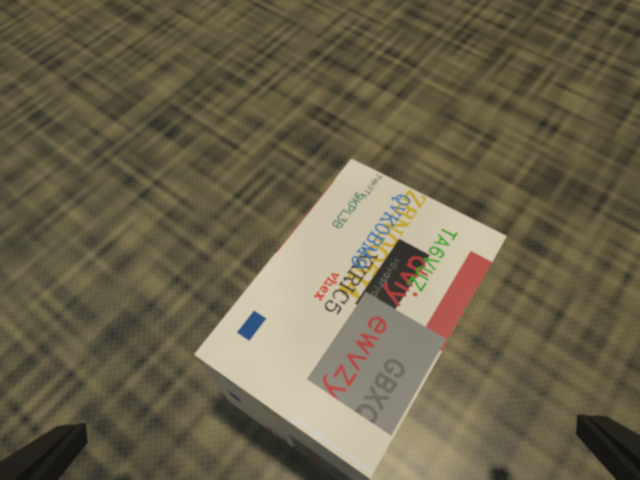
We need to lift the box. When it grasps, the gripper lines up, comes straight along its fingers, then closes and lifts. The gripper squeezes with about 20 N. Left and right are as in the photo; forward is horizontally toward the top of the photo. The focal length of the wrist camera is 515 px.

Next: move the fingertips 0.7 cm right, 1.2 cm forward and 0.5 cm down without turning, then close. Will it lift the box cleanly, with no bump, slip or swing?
No
